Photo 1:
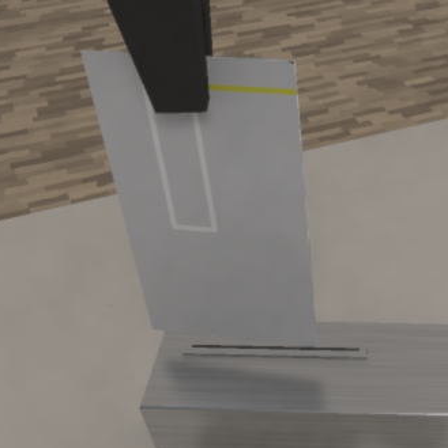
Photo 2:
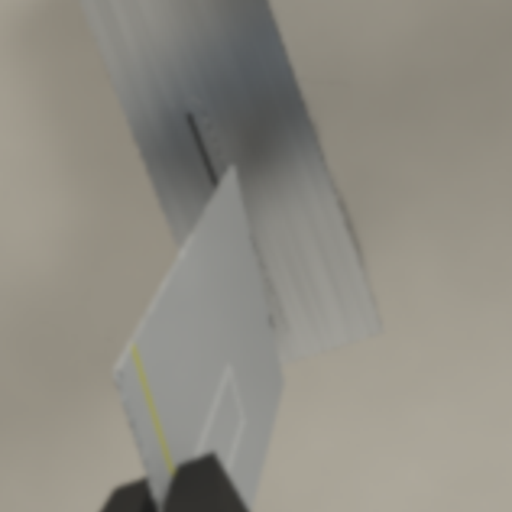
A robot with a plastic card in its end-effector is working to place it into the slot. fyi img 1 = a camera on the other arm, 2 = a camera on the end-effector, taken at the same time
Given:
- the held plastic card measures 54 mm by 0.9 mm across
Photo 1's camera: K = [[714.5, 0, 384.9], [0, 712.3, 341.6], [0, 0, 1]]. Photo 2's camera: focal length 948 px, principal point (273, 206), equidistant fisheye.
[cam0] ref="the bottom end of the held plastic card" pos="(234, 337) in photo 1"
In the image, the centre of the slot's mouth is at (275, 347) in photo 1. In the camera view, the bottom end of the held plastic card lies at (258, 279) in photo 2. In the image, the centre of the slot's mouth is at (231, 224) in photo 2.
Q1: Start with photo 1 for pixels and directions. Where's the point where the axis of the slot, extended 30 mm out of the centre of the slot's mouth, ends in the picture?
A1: (264, 278)
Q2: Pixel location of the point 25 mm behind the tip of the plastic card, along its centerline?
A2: (222, 270)
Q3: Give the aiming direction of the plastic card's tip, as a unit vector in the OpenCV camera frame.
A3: [0.00, 0.79, 0.62]
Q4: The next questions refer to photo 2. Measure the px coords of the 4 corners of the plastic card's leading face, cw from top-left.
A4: (231, 171), (235, 170), (283, 377), (279, 377)
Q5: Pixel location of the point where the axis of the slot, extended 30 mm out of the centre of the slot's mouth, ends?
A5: (224, 273)
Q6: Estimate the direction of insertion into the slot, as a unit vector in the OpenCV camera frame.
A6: [0.00, -0.30, 0.95]
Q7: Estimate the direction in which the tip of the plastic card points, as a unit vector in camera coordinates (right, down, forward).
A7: [0.14, -0.36, 0.92]
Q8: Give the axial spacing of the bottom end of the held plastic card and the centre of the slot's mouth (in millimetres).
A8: 7
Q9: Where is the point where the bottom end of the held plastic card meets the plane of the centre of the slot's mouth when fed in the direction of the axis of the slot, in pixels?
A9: (259, 267)
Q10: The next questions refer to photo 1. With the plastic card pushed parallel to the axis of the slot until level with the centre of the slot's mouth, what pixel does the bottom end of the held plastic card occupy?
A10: (237, 352)
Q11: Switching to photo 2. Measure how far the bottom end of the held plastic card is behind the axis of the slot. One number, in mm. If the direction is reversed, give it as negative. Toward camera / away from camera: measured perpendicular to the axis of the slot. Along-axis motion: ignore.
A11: 10
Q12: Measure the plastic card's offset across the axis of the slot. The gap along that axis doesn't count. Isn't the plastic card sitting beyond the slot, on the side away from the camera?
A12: Yes
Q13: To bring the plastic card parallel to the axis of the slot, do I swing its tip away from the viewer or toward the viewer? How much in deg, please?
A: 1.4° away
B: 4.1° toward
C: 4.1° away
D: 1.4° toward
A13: C
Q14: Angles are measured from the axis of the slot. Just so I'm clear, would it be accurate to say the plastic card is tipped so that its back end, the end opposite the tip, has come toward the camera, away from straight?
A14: No
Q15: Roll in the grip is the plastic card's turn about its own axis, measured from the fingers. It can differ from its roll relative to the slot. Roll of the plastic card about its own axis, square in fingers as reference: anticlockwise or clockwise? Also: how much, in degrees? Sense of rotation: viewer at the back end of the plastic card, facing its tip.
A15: 13.0° clockwise
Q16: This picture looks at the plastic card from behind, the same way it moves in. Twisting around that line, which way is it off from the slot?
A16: Clockwise.
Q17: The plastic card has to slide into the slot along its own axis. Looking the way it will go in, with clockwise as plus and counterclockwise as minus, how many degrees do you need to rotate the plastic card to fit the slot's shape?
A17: -7.9°
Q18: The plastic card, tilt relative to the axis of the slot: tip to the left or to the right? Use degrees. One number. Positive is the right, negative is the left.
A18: 7.7
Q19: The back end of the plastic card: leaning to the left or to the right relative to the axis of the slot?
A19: left
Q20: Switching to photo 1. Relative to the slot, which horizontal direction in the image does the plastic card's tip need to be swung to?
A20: Right
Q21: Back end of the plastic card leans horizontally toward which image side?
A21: Right
